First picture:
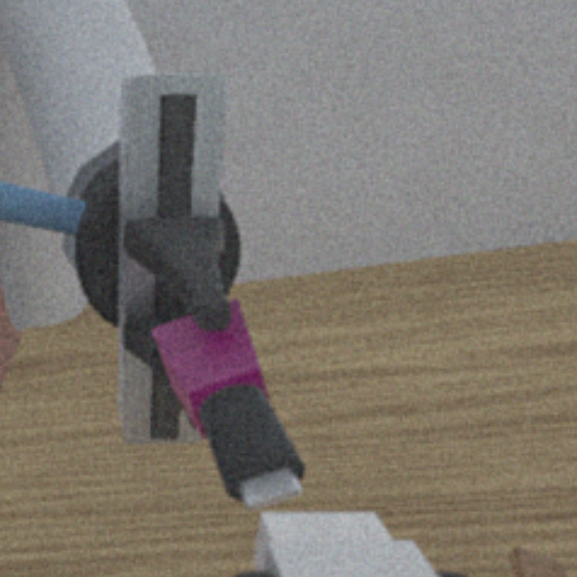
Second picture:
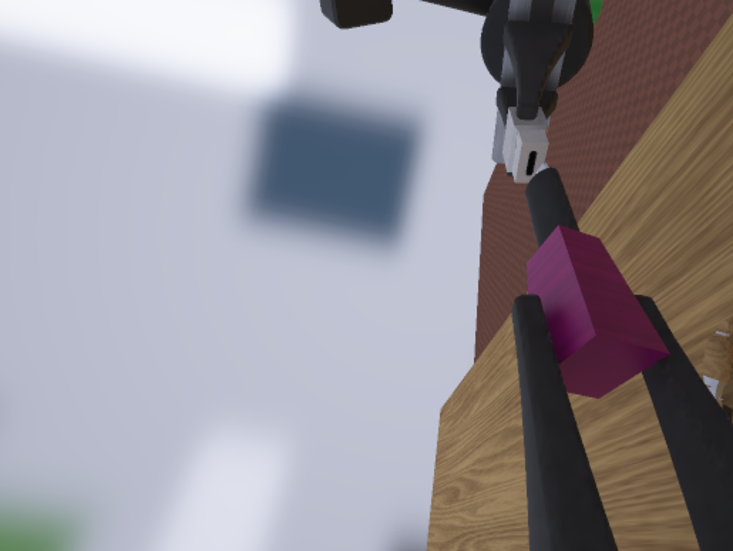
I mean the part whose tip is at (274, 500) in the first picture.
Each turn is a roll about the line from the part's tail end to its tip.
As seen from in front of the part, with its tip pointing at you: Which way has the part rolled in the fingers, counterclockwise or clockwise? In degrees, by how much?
counterclockwise, 20 deg

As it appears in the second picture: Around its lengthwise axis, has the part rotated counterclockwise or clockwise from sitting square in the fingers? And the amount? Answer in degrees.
clockwise, 20 deg

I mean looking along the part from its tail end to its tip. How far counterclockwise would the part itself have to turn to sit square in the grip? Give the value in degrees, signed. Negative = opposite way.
20
